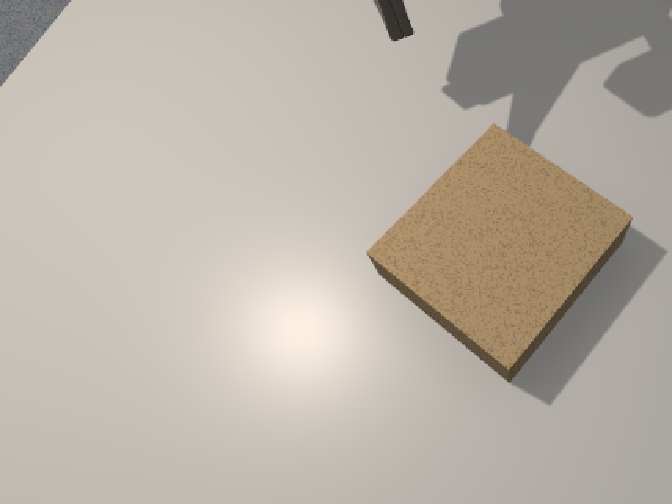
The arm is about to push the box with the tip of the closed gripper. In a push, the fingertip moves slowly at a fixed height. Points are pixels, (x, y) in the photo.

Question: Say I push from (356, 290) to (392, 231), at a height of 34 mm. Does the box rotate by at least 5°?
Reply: Yes.
